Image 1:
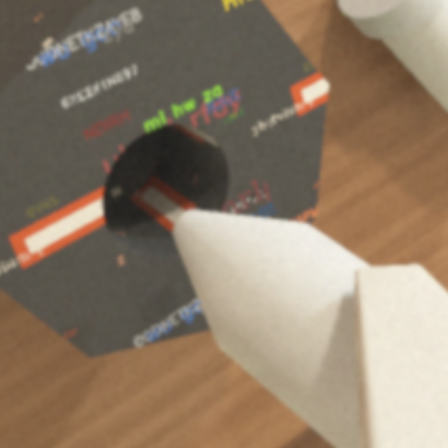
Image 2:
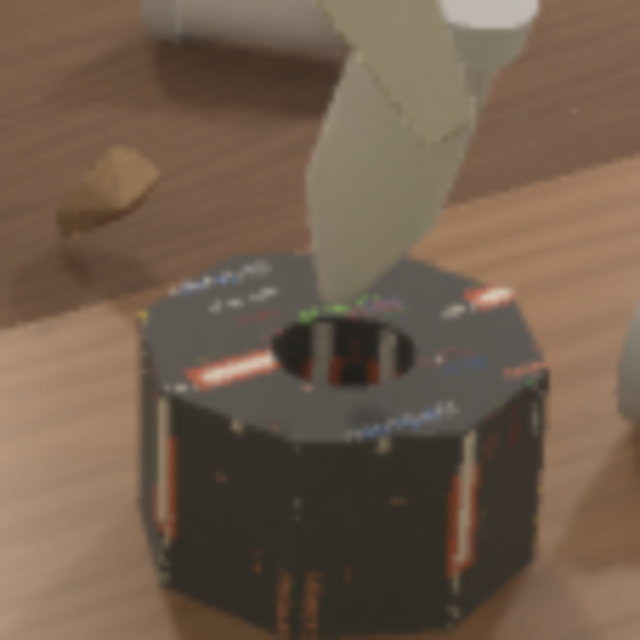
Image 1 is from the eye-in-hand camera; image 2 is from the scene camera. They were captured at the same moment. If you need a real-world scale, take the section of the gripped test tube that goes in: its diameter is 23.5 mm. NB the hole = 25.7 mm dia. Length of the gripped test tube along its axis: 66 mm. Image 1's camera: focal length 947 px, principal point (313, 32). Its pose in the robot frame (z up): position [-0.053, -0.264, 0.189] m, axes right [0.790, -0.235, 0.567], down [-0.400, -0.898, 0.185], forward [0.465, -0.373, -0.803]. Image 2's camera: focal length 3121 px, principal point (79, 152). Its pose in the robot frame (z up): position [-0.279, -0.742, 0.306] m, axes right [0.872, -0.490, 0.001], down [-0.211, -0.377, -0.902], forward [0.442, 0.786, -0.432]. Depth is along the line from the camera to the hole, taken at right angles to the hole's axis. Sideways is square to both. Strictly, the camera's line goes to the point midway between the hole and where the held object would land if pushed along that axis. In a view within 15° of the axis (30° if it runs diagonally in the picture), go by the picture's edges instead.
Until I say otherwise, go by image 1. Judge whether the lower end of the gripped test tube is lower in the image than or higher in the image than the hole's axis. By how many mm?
2.8 mm lower
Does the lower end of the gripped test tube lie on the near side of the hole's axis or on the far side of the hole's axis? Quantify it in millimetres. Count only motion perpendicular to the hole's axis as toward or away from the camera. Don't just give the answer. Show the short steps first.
Image 1: tip at (186, 225), hole at (168, 191)
Image 2: tip at (334, 294), hole at (343, 351)
Let g be the gap along the axis, d the offset away from image 1's camera, and s the offset downward in image 1
s ≈ 2.8 mm
In image 1 it looks 6.0 mm out along the axis: 0.55 g + 0.84 d - 0.01 s = 6.0
In image 2 it looks 9.6 mm out along the axis: 0.87 g - 0.22 d - 0.44 s = 9.6
Solving: g = 12.2 mm, d = -0.8 mm
So: 0.8 mm to the near side
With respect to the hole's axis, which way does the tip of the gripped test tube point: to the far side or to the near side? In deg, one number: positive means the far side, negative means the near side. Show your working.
If it were straight, the gripped test tube would be seen about 35° from end-on
It's seen about 52° from end-on
Its back end leans 52 - 35 = 17° to the far side, so its tip points to the near side
So: -17
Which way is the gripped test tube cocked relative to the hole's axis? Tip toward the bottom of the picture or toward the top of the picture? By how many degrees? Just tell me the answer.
0 degrees
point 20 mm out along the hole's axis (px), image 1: (221, 229)
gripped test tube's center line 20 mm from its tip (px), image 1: (265, 285)
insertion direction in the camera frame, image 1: [-0.57, -0.19, 0.80]
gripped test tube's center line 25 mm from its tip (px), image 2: (378, 180)
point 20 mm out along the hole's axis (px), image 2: (347, 249)
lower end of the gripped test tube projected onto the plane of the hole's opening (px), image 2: (332, 356)
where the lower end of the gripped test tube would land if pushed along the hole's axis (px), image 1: (155, 202)
